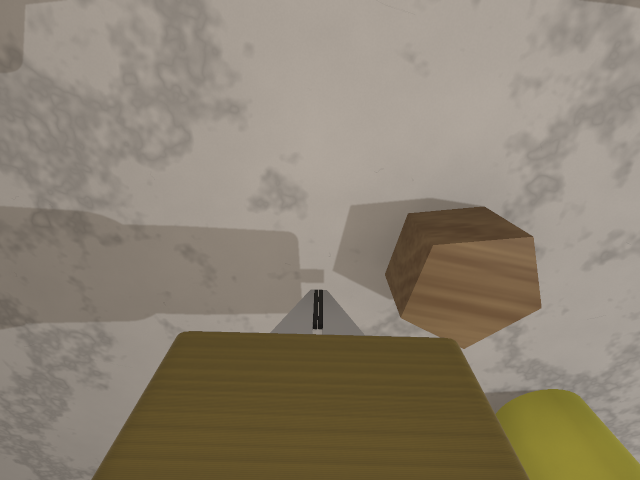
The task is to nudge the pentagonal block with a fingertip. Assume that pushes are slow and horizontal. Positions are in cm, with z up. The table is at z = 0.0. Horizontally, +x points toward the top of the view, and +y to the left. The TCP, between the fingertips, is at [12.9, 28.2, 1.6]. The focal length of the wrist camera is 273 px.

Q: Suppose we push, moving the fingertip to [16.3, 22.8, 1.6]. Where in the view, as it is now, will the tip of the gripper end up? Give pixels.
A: [424, 237]

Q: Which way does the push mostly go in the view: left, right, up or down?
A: right

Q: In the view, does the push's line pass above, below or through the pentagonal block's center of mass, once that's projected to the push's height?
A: Above it

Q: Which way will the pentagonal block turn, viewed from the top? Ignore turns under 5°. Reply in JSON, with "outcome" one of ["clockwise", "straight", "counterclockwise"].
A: {"outcome": "clockwise"}
